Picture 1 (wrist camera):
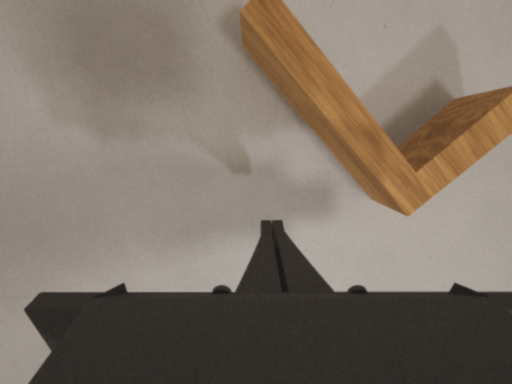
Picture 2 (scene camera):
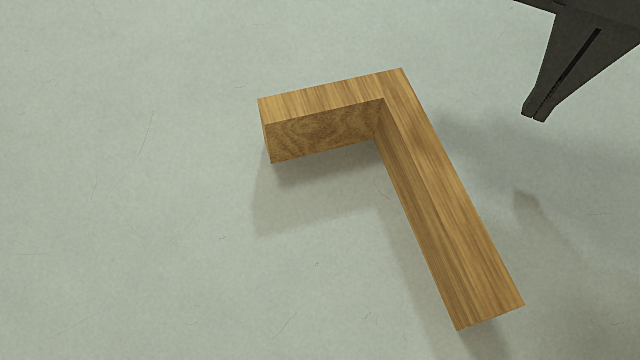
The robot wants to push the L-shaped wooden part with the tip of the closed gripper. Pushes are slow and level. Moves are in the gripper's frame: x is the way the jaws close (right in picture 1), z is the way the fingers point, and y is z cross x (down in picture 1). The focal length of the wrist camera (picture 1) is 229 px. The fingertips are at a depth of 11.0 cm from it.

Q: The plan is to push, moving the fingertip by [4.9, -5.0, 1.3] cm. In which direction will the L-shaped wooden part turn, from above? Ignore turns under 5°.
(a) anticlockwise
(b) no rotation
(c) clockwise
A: b
